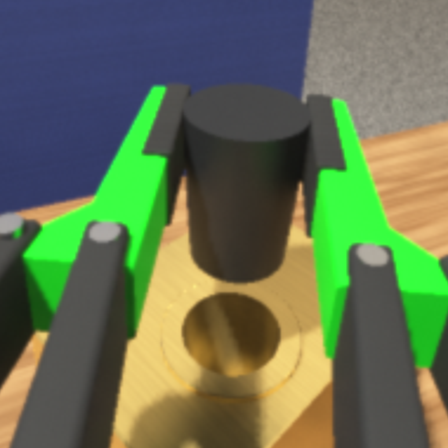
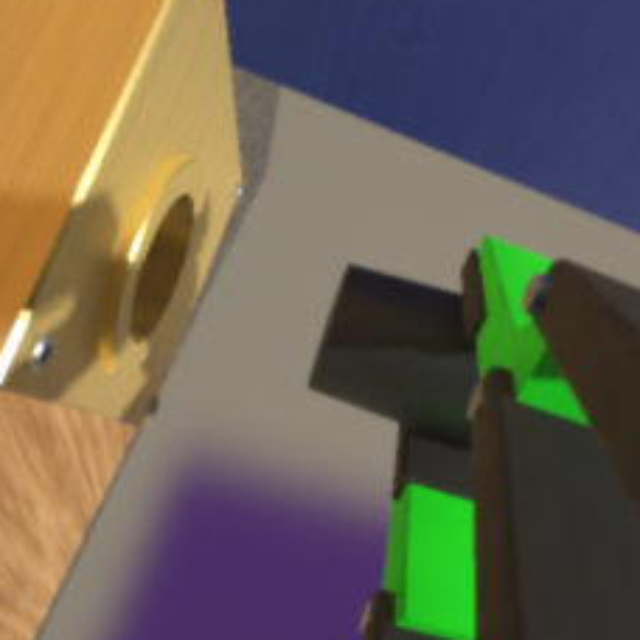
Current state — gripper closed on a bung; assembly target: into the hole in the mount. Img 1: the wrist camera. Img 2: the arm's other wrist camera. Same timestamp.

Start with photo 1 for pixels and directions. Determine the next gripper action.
It's lined up and straight, so guide it straight in.
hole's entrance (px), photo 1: (231, 330)
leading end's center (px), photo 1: (237, 248)
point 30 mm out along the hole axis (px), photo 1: (237, 247)
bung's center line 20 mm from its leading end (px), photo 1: (242, 182)
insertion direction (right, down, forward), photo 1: [-0.05, 0.90, 0.43]
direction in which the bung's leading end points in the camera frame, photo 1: [-0.05, 0.91, 0.40]
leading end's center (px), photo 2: (327, 325)
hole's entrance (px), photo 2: (164, 269)
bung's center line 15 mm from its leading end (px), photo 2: (404, 350)
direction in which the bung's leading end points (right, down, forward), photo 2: [-0.92, -0.30, -0.24]
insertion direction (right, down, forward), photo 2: [-0.92, -0.32, -0.21]
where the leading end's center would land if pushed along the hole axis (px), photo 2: (163, 269)
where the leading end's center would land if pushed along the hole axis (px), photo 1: (231, 331)
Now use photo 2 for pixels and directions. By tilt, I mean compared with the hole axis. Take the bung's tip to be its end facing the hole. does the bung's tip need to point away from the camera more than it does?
yes
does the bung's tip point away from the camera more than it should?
no
